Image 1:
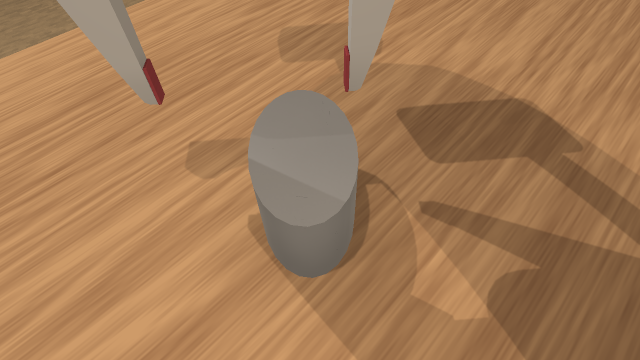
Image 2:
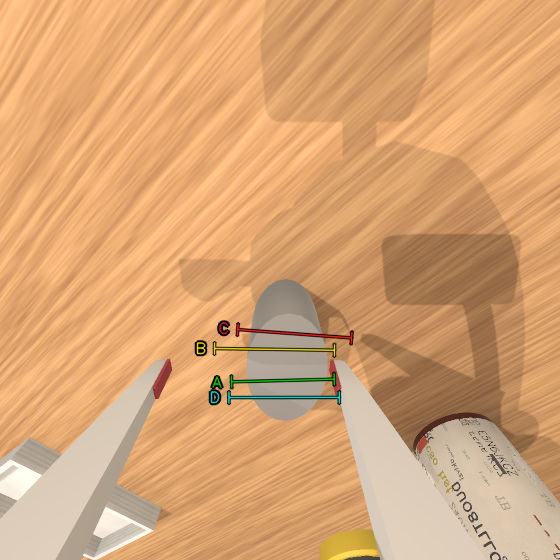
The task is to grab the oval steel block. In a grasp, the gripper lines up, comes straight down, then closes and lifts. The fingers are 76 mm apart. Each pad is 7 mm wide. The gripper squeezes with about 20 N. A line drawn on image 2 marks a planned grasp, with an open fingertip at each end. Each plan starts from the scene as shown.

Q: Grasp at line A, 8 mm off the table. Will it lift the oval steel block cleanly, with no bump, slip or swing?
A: No.

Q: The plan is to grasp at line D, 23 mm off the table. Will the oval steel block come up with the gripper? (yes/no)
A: no
